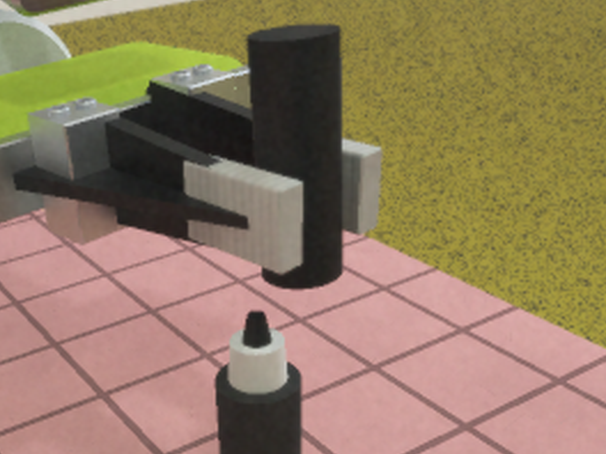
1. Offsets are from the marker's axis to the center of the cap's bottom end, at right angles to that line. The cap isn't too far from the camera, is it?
Yes, it is.

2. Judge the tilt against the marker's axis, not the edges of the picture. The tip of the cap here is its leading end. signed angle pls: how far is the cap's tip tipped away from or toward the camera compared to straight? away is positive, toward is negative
-2.5°

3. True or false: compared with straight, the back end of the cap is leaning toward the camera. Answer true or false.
false

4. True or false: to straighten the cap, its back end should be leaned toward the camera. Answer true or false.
true

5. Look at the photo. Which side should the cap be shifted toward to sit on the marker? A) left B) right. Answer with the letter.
A

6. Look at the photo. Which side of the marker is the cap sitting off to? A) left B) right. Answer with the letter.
B

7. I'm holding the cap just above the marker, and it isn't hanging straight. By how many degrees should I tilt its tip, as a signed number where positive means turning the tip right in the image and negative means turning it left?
-2.2°

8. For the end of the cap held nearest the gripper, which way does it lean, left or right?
left

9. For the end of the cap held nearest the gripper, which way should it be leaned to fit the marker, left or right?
right
